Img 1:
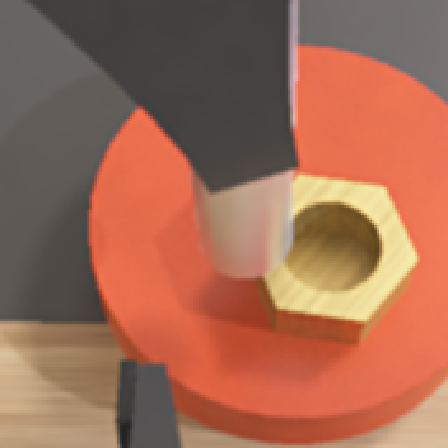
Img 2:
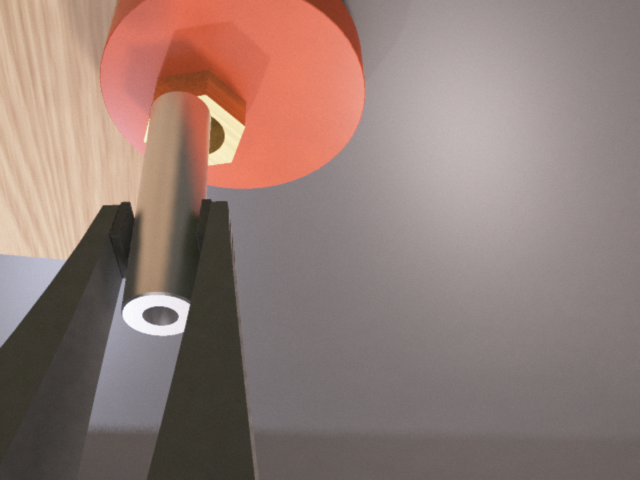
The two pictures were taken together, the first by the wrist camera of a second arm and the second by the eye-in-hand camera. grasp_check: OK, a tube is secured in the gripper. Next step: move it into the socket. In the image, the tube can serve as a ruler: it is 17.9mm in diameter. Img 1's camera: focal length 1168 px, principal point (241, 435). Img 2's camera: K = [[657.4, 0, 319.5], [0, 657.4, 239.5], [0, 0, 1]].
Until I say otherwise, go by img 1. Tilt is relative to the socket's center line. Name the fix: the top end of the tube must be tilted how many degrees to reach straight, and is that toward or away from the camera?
2 degrees toward the camera
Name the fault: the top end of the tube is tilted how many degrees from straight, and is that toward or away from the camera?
2 degrees away from the camera
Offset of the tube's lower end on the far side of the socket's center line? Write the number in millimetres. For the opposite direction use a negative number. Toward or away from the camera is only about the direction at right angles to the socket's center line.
-5.6
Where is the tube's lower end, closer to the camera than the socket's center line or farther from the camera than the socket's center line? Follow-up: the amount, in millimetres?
closer, 5.6 mm
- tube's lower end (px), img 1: (244, 237)
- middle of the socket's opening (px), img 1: (331, 246)
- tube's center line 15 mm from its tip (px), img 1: (242, 195)
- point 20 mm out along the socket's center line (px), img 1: (340, 196)
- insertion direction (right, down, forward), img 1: [-0.01, 0.31, 0.95]
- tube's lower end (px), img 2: (181, 115)
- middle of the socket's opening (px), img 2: (194, 134)
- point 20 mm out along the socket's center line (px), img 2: (188, 177)
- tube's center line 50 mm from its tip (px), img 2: (167, 242)
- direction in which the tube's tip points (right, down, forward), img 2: [-0.07, -0.77, 0.64]
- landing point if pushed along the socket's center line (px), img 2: (184, 91)
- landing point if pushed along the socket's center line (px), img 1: (244, 263)
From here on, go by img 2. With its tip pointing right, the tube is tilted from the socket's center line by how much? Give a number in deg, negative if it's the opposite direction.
-2
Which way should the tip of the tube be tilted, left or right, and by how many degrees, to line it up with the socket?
Right, 2 degrees
